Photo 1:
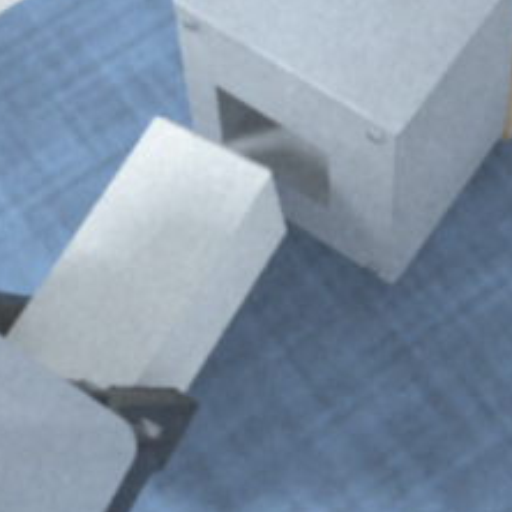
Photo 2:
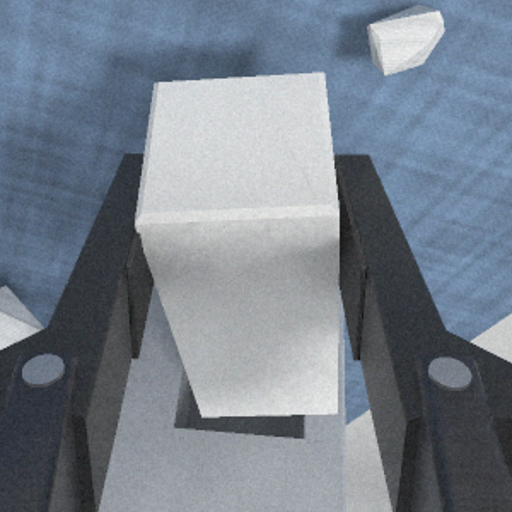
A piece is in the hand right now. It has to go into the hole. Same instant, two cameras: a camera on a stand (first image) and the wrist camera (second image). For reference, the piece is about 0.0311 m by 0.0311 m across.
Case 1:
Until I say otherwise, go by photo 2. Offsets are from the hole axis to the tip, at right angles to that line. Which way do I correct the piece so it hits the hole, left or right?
left
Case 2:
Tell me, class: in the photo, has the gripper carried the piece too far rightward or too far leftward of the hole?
It has carried it too far rightward.
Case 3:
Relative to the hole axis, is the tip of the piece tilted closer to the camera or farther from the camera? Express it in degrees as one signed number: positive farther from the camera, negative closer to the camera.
-2
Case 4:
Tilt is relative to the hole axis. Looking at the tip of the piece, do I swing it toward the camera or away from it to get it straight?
Away
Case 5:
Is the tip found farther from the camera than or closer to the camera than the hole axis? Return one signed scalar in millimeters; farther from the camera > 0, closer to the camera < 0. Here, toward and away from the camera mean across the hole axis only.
-0.5
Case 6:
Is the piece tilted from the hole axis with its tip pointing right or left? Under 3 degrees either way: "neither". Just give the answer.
Right
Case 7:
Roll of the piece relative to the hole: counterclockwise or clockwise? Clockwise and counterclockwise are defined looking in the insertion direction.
Counterclockwise
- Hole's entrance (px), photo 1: [273, 149]
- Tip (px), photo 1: [225, 170]
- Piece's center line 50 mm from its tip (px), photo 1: [108, 348]
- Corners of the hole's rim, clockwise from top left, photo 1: [215, 84], [328, 153], [330, 211], [222, 144]
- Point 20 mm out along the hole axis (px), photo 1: [223, 213]
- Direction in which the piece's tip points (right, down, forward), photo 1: [0.50, -0.77, 0.41]
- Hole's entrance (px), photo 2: [244, 368]
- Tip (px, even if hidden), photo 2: [268, 352]
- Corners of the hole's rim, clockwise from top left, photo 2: [191, 306], [307, 314], [304, 439], [173, 427]
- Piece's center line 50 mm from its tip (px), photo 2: [251, 238]
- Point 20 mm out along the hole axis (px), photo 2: [242, 335]
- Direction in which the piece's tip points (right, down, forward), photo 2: [0.10, 0.70, 0.71]
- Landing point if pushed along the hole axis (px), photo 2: [268, 370]
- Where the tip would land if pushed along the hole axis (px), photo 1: [252, 136]
